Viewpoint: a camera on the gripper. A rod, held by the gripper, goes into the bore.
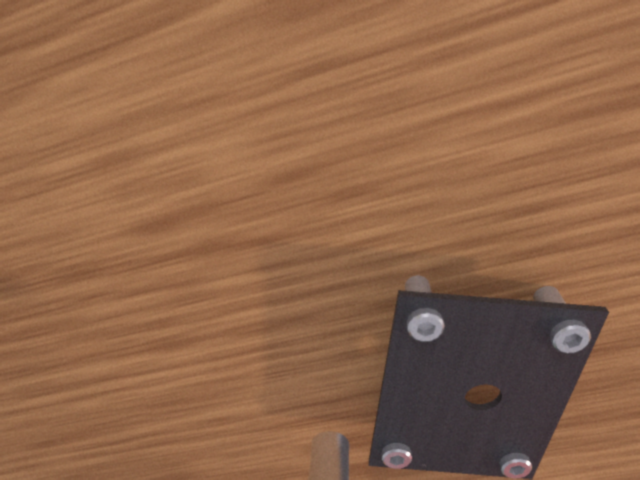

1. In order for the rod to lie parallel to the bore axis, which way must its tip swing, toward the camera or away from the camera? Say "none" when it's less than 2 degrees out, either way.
none

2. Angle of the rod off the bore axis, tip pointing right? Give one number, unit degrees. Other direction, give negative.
0

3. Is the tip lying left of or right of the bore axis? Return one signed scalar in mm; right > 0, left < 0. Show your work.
Tip at (330, 442), bore at (483, 397)
Gap along the axis ≈ 16.8 mm
Pushed straight in, it lands at (333, 368)
Its miss has a component of 144.4 px left
Scale that way ≈ 5.09 px/mm
Offset = 144.4 / 5.09 = 28.4 mm
=> -28.4

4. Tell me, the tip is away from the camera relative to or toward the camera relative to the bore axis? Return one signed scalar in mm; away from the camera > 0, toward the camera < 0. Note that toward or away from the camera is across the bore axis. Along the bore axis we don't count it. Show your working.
Tip at (330, 442), bore at (483, 397)
Gap along the axis ≈ 16.8 mm
Pushed straight in, it lands at (333, 368)
Its miss has a component of 44.0 px toward the camera
Scale that way ≈ 3.62 px/mm
Offset = 44.0 / 3.62 = 12.2 mm
=> -12.2

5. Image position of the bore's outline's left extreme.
(464, 399)

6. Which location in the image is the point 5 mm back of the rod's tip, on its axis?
(329, 470)

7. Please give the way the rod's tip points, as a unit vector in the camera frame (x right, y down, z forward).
[0.05, -0.50, 0.87]

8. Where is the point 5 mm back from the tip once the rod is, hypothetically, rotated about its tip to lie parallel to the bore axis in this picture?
(329, 470)
